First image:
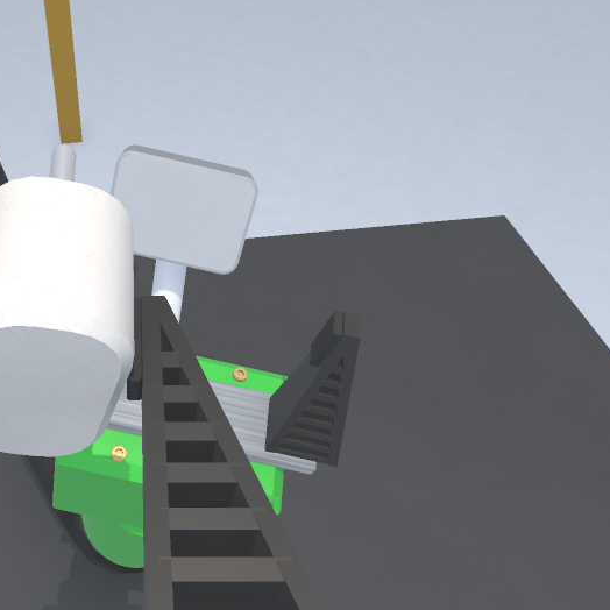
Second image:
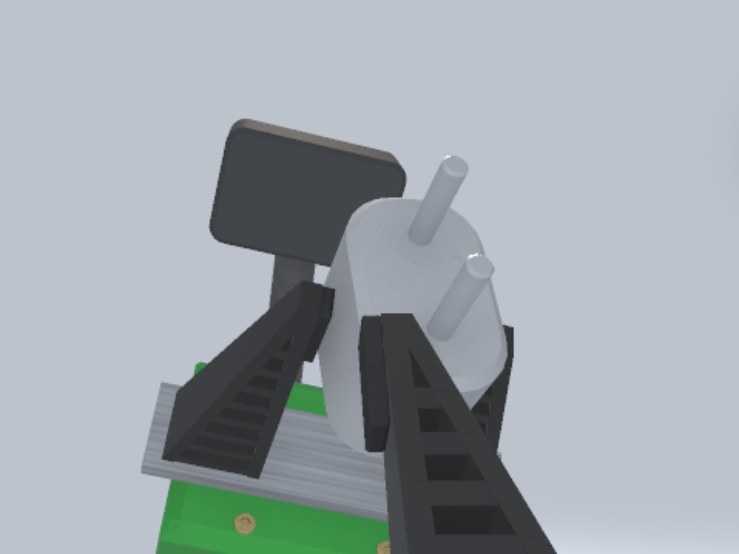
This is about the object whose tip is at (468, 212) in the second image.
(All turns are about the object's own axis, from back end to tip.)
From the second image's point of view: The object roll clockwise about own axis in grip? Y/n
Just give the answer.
No

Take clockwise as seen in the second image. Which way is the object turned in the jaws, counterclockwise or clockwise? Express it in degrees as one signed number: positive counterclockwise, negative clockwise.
13

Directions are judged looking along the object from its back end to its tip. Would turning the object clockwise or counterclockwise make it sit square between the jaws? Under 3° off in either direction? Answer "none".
Counterclockwise

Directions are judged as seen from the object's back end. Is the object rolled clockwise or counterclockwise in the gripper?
Clockwise
